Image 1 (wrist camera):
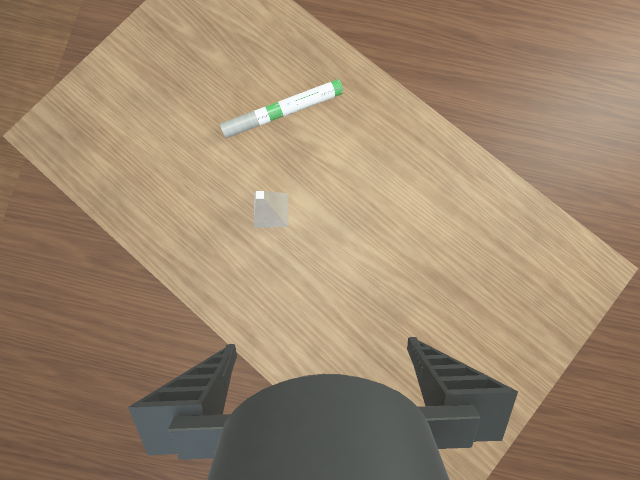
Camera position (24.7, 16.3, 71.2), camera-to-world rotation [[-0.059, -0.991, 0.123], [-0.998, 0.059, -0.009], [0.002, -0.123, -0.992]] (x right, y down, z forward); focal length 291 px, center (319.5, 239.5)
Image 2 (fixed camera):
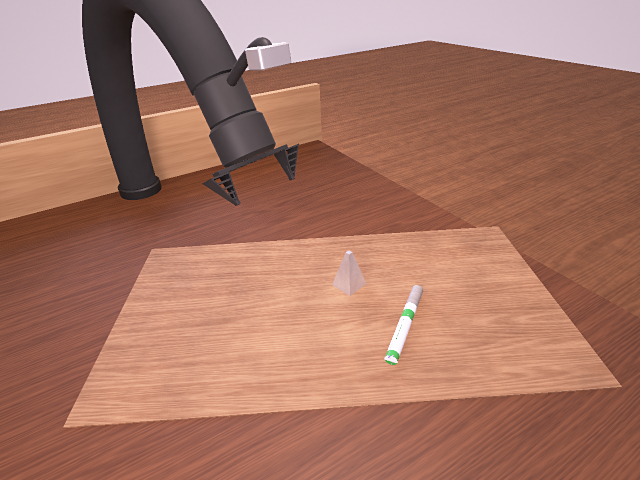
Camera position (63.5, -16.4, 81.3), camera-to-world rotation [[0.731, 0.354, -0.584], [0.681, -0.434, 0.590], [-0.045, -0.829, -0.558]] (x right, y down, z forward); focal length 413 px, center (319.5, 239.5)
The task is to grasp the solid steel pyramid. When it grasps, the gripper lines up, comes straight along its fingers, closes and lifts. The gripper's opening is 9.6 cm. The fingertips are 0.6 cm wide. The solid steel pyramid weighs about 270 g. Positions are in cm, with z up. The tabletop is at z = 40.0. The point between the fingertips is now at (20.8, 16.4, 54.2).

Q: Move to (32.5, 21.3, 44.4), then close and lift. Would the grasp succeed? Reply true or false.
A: true

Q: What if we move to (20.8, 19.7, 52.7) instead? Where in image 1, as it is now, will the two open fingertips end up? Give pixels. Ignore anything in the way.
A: (189, 346) and (346, 340)

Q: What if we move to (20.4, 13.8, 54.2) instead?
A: (283, 353) and (454, 346)

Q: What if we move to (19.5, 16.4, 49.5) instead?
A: (255, 350) and (389, 345)

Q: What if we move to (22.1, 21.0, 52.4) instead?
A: (171, 325) and (324, 319)
